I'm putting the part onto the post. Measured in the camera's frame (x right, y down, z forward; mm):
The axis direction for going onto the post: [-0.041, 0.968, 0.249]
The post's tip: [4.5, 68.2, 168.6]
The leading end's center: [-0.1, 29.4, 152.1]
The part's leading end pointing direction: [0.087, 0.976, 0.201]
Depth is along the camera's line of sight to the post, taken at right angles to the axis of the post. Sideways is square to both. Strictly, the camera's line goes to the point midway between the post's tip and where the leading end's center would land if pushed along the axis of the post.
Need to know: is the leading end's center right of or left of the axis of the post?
left
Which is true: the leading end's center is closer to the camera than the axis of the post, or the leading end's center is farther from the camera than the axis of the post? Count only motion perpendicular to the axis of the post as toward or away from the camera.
closer
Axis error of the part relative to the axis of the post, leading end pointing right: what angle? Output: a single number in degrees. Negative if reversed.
7.5
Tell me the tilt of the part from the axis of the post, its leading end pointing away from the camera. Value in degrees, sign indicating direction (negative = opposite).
-2.5
